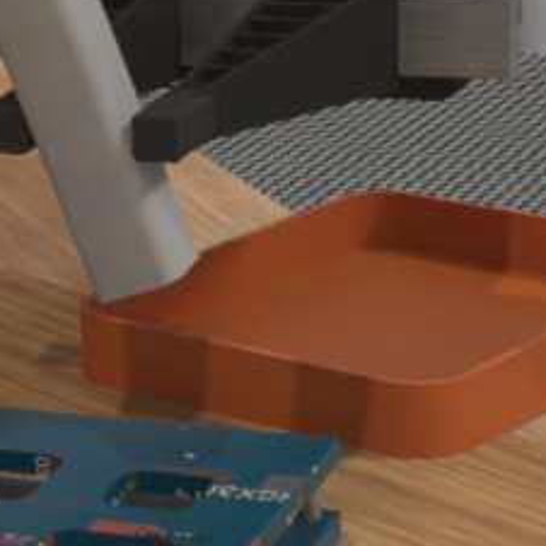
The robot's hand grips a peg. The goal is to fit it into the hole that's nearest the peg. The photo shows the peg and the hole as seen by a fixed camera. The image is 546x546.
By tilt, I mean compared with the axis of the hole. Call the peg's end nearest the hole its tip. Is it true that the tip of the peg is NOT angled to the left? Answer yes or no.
yes
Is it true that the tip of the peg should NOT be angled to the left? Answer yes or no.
no
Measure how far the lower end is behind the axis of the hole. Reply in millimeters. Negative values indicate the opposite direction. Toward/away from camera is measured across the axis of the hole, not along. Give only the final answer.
-0.8
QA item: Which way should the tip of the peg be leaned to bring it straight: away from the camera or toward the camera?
The tip should be leaned 4.9° away from the camera.
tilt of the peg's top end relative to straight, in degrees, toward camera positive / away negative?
-4.9°
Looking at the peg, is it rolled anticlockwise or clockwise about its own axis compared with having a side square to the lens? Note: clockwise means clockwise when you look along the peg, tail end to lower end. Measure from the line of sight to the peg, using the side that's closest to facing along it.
Clockwise
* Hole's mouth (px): [157, 490]
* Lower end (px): [149, 279]
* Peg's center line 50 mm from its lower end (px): [59, 51]
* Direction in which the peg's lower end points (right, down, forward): [0.36, 0.91, 0.20]
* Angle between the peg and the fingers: 92.0°
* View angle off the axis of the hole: 68.7°
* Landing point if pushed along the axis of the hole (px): [156, 491]
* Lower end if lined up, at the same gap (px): [151, 278]
